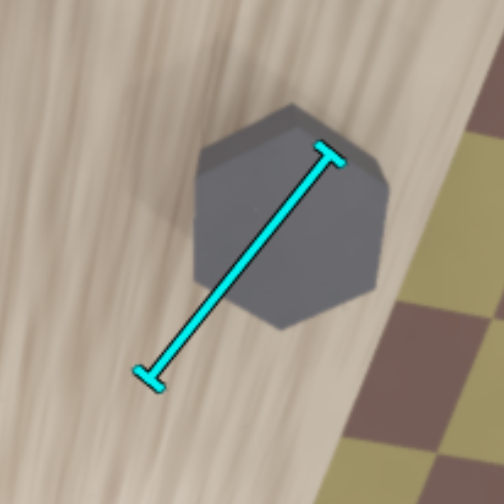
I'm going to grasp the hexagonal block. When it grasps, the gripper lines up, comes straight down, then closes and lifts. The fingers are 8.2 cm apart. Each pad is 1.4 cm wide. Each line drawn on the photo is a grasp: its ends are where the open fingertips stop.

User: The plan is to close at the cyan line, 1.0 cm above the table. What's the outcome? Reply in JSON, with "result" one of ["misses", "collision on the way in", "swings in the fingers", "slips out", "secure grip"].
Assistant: {"result": "collision on the way in"}
